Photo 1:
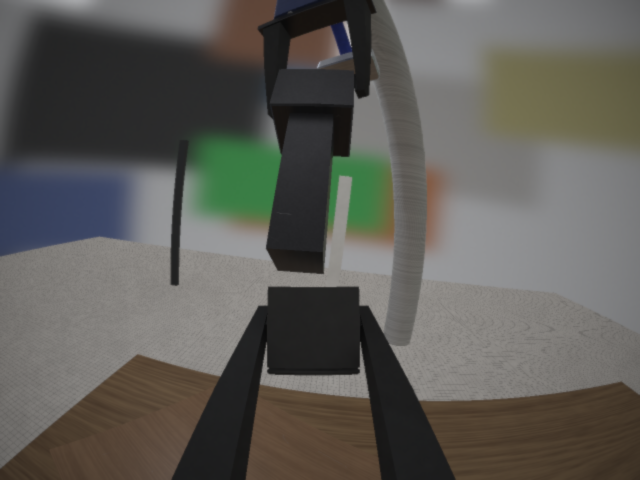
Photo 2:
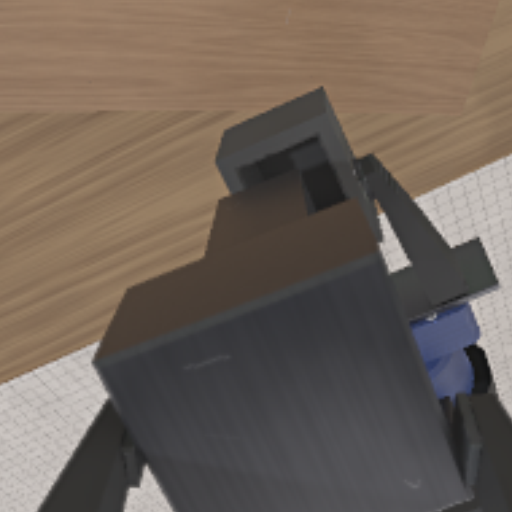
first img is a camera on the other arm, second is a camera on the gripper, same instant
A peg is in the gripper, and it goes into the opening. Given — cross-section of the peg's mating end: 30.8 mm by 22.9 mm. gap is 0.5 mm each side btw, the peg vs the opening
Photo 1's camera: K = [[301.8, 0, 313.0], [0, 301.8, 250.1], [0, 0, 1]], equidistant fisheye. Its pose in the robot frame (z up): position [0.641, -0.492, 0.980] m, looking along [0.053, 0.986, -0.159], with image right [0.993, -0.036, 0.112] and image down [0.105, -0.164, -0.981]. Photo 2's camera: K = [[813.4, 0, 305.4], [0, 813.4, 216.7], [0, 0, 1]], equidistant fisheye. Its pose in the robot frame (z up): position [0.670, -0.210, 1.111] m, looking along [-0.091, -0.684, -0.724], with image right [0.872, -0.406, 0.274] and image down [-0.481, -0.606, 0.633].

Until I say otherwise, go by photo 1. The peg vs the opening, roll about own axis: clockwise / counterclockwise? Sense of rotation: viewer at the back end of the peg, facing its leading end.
Clockwise
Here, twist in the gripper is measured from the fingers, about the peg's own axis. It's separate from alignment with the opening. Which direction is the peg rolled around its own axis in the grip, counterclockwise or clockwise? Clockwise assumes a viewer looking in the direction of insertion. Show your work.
Across its leading end, its midline runs from (272, 260) to (323, 264)
Square in the fingers, that would run from (275, 263) to (321, 261)
So it's rolled about 21° counterclockwise
Final answer: Counterclockwise
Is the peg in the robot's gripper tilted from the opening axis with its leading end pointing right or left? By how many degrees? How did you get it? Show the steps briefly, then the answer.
Leading end at (297, 262)
50 mm back along its center line: (308, 169)
If it were straight, that would be at (299, 163)
The difference has a component of 9.1 px right
At about 1.98 px/mm, that's 9.1 / 1.98 = 4.6 mm
Its back end leans asin(4.6 / 50) = 5° that way, so its leading end points left
Final answer: Left, 5°
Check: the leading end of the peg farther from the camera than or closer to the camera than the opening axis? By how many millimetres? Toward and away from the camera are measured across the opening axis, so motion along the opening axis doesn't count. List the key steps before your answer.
Photo 1: leading end at (297, 262), opening at (313, 292)
Photo 2: leading end at (280, 235), opening at (301, 202)
Let g be the gap along the axis, d the offset away from photo 1's camera, and s the offset to the right in photo 1
s ≈ -7.1 mm
In photo 1 it looks 13.4 mm out along the axis: 0.99 g - 0.11 d = 13.4
In photo 2 it looks 8.9 mm out along the axis: 0.36 g - 0.84 d - 0.4 s = 8.9
Solving: g = 13.4 mm, d = -1.5 mm
Final answer: Closer, 1.5 mm
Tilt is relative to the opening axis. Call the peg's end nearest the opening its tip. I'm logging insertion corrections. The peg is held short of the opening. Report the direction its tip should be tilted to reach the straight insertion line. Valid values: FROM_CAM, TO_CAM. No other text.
FROM_CAM
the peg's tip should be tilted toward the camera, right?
no
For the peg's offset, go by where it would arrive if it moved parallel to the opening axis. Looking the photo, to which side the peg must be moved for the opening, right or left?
Right
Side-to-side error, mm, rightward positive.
-7.1 mm
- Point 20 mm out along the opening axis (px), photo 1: (313, 248)
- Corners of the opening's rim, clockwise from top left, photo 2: (238, 170), (316, 136), (361, 233), (286, 264)
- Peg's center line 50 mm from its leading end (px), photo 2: (283, 298)
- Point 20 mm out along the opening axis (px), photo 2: (301, 229)
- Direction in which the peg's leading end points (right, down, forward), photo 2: [-0.04, -0.25, 0.97]
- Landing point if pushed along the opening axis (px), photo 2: (281, 216)
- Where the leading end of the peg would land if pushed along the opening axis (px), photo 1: (297, 292)
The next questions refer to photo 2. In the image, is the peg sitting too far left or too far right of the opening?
Left
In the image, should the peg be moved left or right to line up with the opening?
Right
